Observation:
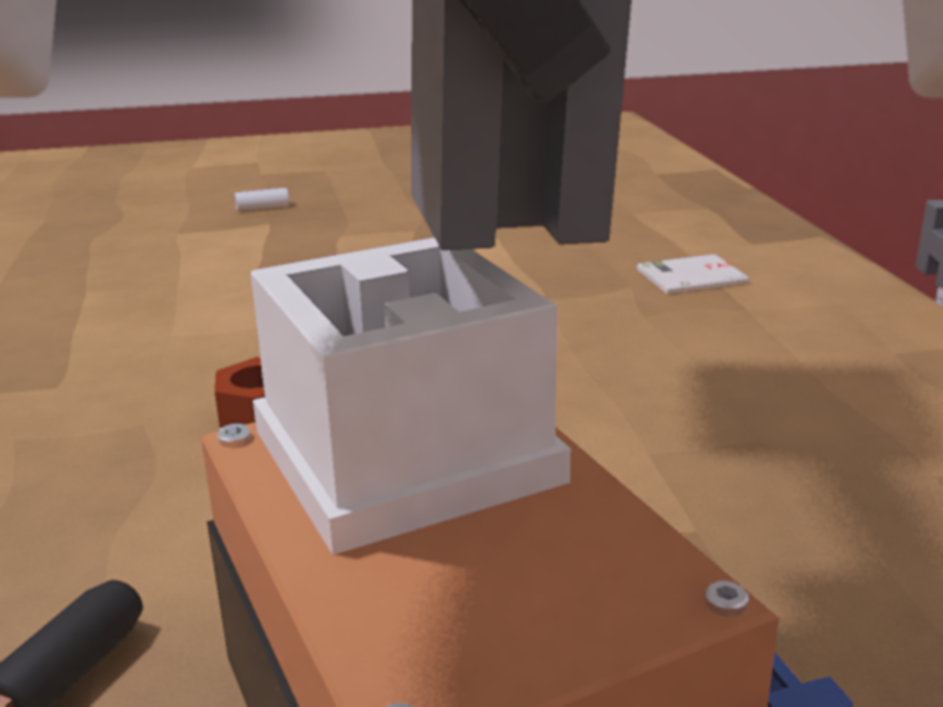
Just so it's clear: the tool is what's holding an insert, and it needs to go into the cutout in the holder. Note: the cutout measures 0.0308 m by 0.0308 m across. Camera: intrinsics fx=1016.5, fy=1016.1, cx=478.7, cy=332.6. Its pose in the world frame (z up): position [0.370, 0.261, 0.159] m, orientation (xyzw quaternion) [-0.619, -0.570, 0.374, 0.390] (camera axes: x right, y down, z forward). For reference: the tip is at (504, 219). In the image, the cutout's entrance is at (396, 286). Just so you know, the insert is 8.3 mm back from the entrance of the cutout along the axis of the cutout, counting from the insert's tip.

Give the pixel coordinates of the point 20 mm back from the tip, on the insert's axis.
(509, 109)

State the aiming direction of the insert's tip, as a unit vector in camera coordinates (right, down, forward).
[-0.03, 0.90, 0.43]

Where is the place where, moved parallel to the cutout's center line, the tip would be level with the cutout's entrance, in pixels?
(505, 262)

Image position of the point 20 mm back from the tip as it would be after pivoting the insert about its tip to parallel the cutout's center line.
(503, 109)

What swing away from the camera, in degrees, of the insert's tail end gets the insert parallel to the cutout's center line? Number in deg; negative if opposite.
1

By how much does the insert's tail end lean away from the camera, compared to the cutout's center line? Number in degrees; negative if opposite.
-1

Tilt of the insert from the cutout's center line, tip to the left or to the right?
left

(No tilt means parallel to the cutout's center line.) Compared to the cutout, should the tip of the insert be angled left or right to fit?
Right.

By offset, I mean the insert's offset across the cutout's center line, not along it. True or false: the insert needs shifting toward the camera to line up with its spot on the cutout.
True

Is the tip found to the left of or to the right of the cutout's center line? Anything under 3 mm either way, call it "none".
right

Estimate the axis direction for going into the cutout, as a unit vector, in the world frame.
[0.00, 0.00, -1.00]

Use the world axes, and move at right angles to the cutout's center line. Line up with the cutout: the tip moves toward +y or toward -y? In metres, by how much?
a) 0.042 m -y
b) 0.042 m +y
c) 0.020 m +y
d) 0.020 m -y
d

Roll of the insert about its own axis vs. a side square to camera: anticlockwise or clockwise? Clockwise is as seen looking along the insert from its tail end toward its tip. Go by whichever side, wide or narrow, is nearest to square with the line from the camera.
anticlockwise

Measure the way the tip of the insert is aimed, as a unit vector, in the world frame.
[-0.02, -0.05, -1.00]

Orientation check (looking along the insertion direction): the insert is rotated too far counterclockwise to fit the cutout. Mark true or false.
False
